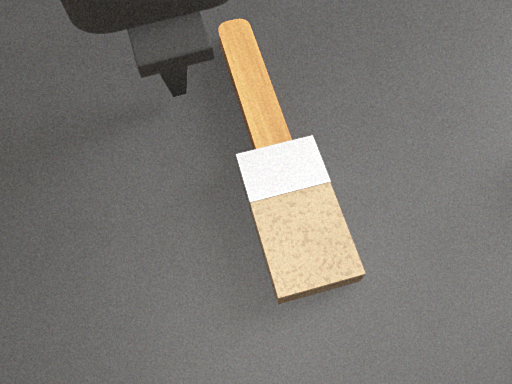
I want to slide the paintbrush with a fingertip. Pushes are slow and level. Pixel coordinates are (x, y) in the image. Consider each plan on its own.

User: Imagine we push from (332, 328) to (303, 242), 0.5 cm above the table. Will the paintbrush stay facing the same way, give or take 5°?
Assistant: Yes

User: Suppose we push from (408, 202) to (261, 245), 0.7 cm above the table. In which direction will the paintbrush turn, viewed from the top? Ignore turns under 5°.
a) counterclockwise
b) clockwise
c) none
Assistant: b

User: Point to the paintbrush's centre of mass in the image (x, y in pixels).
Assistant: (276, 158)

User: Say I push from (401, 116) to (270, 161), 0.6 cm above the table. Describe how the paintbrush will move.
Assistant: It slides along with almost no turn.

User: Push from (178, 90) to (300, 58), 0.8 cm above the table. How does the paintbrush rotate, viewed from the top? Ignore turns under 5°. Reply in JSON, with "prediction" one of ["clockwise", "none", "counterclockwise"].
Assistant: {"prediction": "clockwise"}
